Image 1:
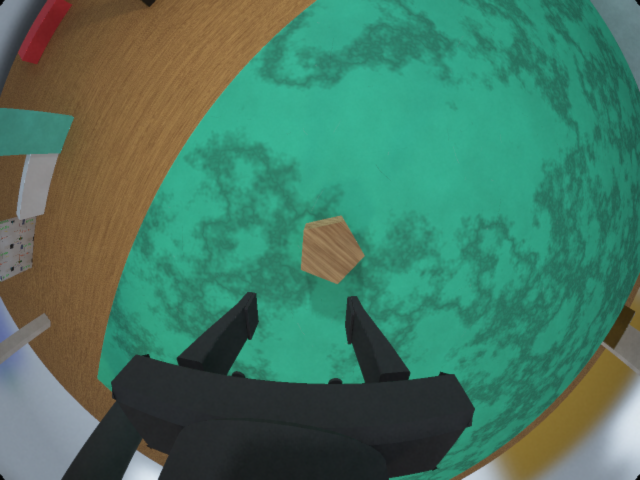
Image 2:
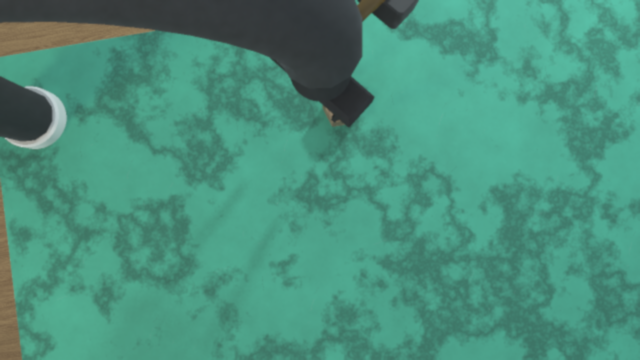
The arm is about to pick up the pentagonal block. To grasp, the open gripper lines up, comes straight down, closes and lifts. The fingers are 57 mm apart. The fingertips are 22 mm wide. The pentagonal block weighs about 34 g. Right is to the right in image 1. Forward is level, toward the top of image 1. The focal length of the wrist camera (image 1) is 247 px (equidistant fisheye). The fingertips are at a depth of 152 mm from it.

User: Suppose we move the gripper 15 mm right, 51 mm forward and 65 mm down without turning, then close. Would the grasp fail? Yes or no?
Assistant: Yes
